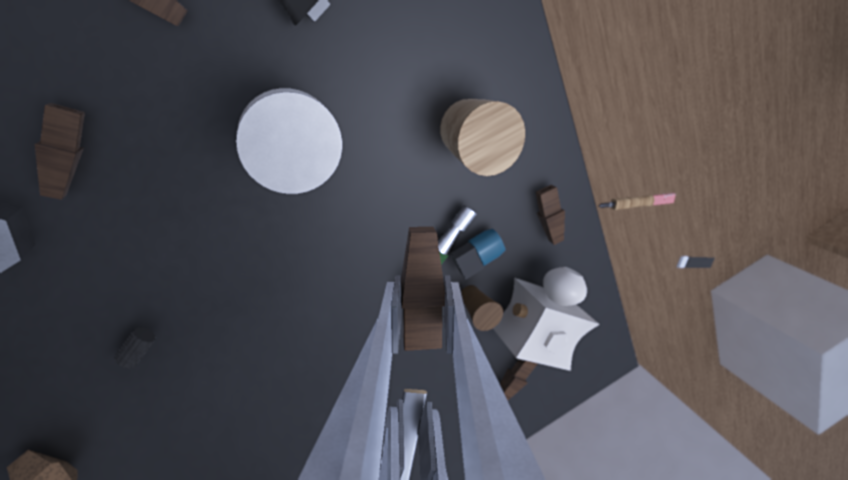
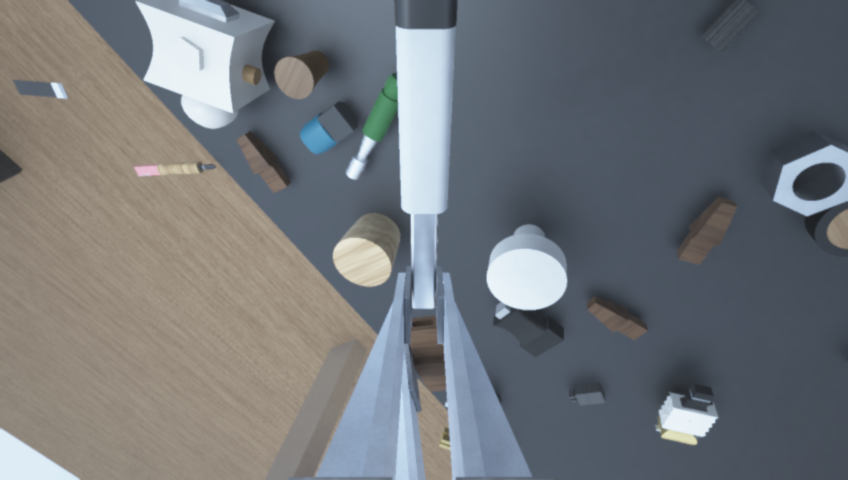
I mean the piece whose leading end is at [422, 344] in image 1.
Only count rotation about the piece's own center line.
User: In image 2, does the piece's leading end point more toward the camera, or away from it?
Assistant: toward

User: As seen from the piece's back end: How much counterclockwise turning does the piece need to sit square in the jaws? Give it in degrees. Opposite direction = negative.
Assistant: -7
